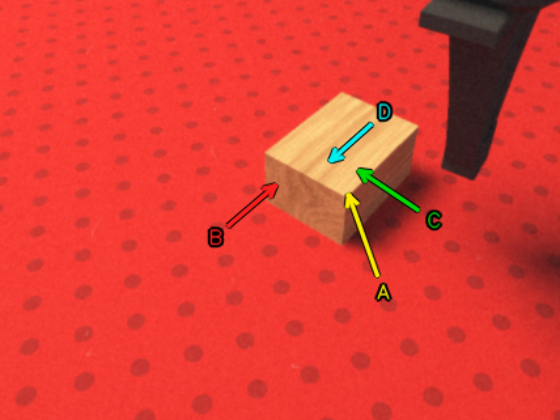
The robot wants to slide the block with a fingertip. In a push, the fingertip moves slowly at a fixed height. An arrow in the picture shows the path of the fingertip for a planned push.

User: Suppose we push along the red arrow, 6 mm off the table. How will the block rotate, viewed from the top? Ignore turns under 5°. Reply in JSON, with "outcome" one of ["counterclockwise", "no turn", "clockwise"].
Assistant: {"outcome": "clockwise"}
